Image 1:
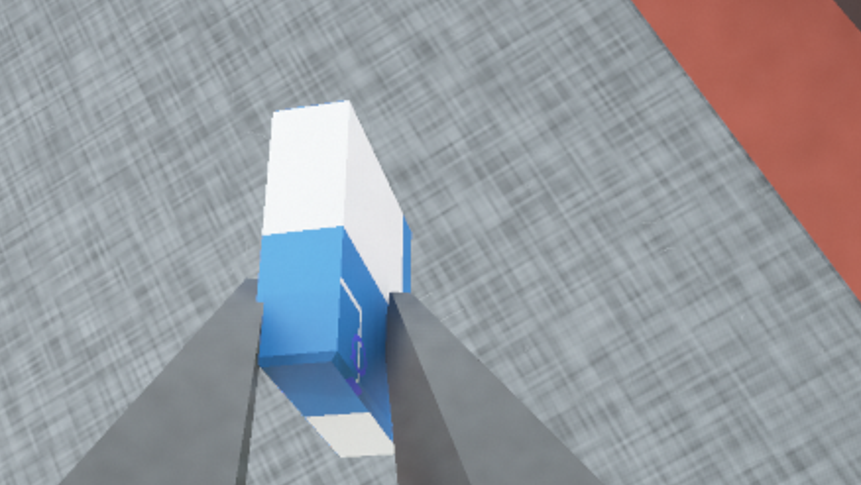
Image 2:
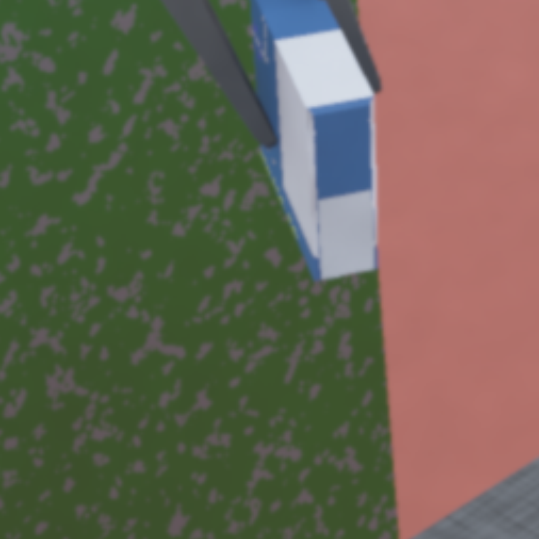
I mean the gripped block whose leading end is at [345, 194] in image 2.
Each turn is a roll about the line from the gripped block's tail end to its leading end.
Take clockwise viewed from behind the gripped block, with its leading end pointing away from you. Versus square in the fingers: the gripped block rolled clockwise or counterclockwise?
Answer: Counterclockwise
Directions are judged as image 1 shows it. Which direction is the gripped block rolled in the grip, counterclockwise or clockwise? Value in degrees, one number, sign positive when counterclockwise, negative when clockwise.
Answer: 22
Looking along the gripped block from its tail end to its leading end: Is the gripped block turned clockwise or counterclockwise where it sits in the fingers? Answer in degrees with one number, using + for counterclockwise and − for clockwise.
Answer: 22
